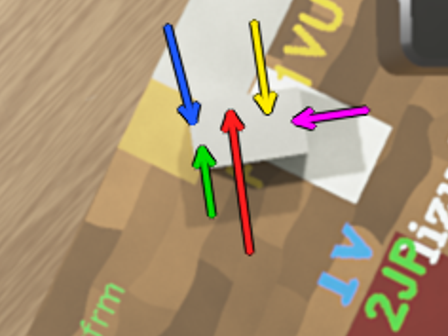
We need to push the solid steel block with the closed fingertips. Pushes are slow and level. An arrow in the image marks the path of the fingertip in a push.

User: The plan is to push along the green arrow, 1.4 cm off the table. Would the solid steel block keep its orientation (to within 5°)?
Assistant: No
